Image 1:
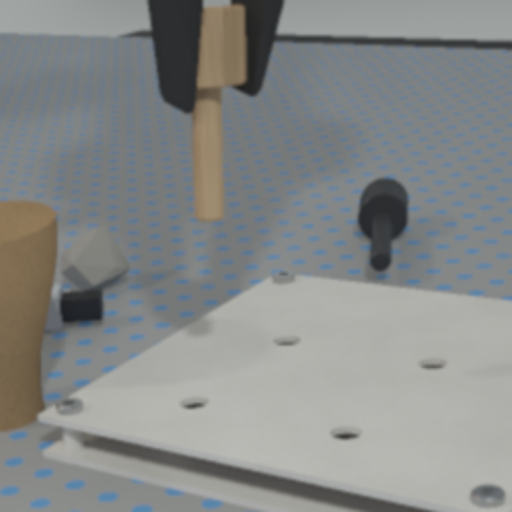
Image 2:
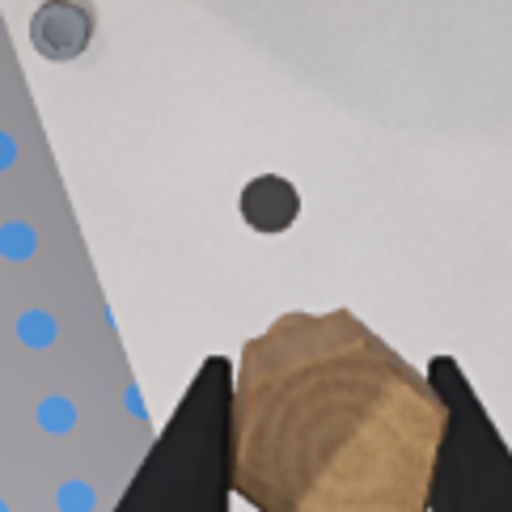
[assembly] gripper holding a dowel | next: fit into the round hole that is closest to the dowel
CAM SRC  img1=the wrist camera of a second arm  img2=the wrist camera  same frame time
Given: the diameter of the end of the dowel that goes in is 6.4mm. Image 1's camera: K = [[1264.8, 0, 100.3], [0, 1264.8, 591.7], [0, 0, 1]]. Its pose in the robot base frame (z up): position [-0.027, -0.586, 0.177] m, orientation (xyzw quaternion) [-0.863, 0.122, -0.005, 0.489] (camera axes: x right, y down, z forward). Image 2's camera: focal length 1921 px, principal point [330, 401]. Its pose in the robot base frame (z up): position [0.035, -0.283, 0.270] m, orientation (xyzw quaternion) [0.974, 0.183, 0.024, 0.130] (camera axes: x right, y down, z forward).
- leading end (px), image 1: [209, 220]
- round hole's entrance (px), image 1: [194, 402]
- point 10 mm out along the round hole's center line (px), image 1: [190, 362]
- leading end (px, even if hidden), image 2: [297, 344]
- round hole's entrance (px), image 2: [269, 204]
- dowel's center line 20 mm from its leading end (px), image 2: [315, 389]
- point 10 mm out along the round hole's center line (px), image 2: [266, 219]
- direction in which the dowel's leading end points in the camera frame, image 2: [-0.09, -0.21, 0.97]
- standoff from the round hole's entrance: 43 mm
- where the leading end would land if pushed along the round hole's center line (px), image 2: [303, 255]
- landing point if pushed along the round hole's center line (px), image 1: [221, 404]
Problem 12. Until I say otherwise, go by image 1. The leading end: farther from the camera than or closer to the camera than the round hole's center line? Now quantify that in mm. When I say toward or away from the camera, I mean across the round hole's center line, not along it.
2 mm closer
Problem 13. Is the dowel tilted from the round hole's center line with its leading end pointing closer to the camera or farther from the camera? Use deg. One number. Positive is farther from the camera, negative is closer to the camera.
-6
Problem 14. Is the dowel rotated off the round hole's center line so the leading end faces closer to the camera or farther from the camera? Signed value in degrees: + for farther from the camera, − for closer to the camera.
-6
